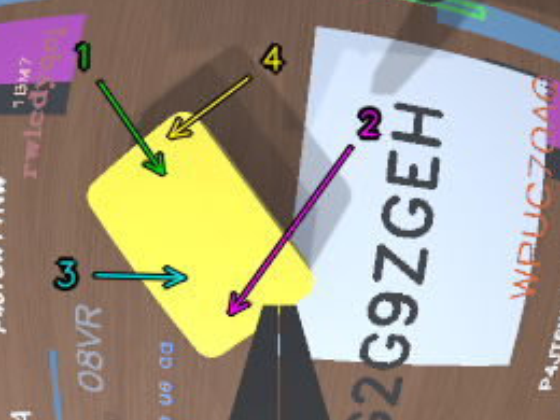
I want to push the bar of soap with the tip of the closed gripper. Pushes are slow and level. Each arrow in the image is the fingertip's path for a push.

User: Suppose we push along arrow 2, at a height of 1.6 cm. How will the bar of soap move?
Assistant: It slides, and turns clockwise by about 40° (seen from above).
